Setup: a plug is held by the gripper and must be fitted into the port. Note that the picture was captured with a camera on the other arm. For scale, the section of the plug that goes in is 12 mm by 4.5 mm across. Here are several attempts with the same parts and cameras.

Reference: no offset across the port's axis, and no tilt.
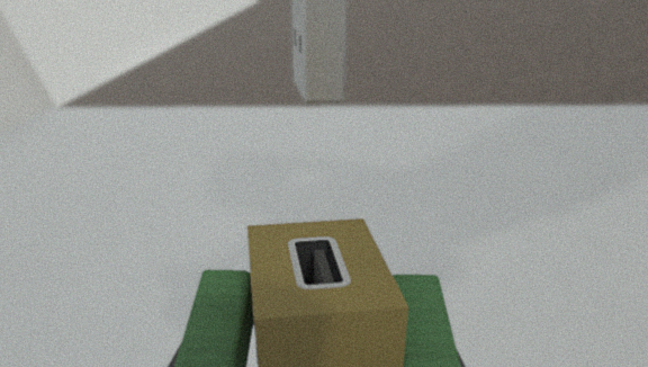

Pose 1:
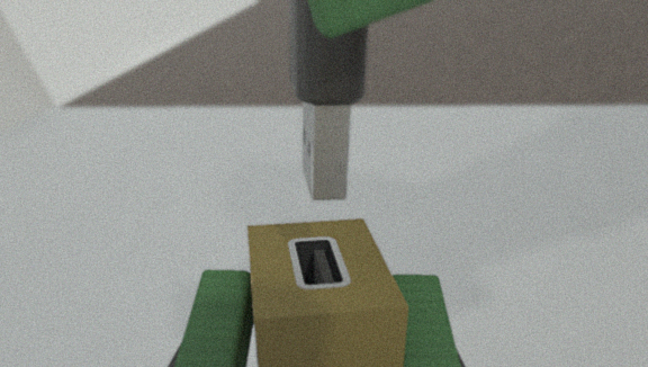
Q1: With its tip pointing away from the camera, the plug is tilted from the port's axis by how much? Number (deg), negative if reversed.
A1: 0

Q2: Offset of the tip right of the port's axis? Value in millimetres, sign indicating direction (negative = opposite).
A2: 1

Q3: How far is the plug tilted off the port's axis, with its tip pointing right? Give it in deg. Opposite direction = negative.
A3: -1

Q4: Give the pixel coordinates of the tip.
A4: [323, 183]

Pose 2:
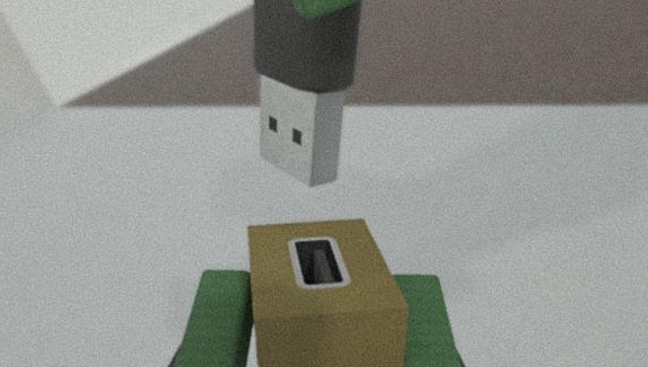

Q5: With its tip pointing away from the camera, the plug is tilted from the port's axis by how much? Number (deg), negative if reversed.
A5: 2

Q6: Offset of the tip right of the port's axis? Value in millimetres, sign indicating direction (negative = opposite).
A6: -3

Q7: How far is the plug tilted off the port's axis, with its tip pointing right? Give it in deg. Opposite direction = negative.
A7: -4

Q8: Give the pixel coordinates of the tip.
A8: [296, 169]

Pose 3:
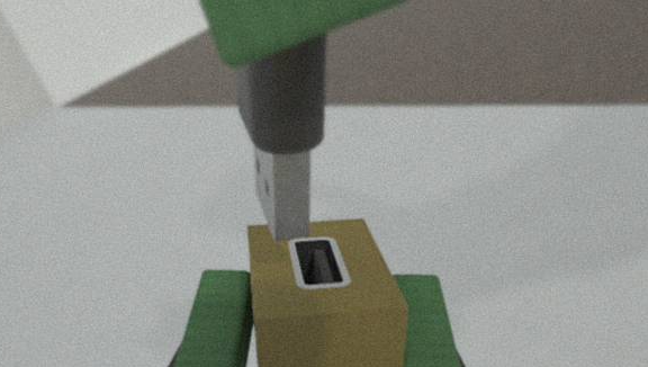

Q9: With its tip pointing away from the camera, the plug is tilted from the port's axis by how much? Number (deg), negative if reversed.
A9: 9

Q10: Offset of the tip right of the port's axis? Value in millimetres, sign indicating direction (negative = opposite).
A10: -5

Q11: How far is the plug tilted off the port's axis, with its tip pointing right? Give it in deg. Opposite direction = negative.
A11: -1

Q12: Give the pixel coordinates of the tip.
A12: [281, 214]

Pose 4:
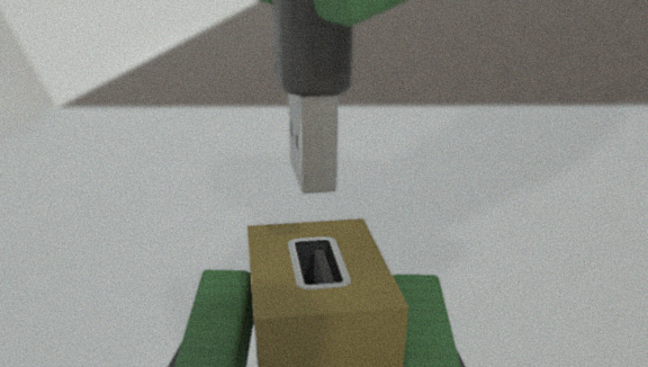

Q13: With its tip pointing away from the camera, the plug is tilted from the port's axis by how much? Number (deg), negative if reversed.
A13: 0

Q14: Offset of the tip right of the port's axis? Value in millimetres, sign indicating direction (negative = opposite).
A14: -1

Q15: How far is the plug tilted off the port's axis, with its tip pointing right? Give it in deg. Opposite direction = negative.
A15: 0

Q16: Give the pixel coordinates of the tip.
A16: [312, 176]

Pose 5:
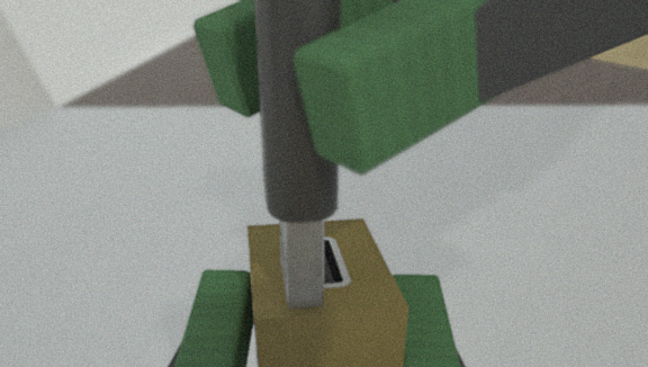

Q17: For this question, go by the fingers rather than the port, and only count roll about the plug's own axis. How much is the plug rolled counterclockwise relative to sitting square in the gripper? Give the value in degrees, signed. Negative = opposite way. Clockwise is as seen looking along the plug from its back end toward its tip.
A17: -27

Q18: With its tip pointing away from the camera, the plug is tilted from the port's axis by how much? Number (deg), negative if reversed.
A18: 0

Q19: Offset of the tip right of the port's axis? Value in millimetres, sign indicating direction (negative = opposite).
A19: -2

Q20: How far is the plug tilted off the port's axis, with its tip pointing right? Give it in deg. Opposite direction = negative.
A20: 0

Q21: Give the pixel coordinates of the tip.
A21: [301, 284]

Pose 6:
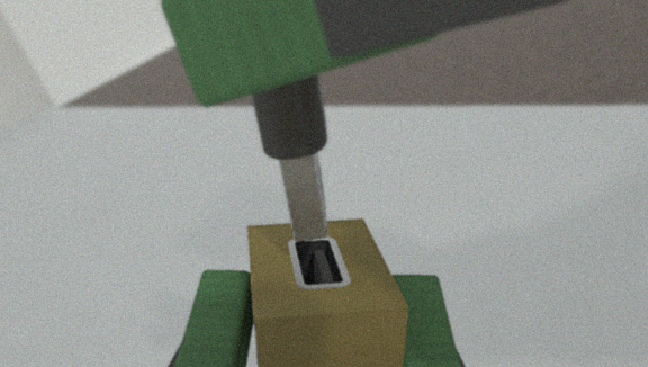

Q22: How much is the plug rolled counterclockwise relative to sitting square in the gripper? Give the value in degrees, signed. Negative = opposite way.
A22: 21

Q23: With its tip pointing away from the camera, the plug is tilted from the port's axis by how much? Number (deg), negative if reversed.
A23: 3

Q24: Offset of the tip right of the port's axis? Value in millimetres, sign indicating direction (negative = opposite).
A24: -1

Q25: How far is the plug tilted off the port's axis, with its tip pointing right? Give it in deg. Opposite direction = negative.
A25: 9

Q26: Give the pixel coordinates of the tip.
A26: [311, 219]

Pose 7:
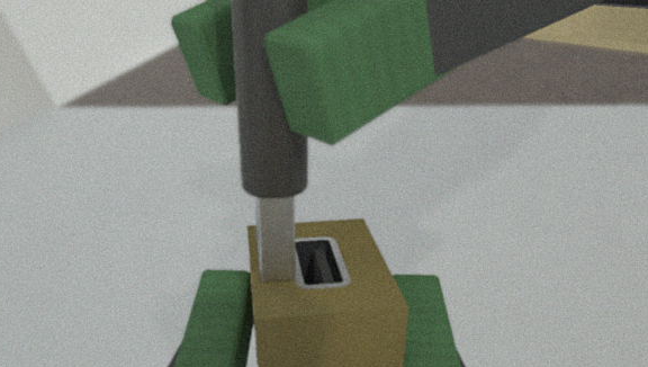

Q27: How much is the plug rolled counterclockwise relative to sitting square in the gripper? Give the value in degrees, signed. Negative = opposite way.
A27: -29

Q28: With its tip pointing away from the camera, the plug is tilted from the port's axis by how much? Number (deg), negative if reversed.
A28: -1

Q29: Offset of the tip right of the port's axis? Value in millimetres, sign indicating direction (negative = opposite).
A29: -6

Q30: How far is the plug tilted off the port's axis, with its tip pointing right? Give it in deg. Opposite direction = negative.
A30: -1

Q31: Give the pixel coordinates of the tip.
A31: [275, 260]
